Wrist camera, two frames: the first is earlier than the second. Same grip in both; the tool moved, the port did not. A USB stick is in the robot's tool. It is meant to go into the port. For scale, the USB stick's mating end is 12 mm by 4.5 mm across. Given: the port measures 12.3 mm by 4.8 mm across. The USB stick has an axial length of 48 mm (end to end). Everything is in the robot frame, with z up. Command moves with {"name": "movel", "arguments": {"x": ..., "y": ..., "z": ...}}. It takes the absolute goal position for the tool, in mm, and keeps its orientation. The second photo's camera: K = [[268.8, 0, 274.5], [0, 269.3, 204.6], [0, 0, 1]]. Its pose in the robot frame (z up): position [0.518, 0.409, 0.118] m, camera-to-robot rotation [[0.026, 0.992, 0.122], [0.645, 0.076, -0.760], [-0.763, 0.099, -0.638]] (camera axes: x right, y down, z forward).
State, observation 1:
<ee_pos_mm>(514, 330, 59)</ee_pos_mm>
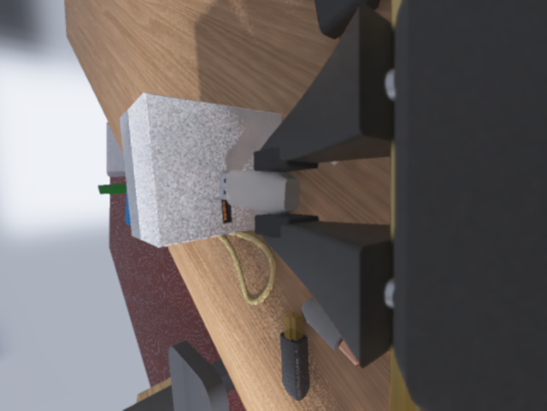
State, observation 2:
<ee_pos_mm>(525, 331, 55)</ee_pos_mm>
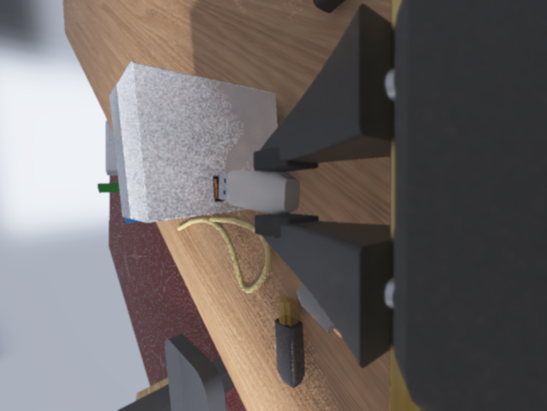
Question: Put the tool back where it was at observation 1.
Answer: {"name": "movel", "arguments": {"x": 514, "y": 330, "z": 59}}
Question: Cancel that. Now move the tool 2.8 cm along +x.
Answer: {"name": "movel", "arguments": {"x": 553, "y": 331, "z": 55}}
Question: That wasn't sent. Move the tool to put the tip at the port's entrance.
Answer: {"name": "movel", "arguments": {"x": 527, "y": 326, "z": 55}}
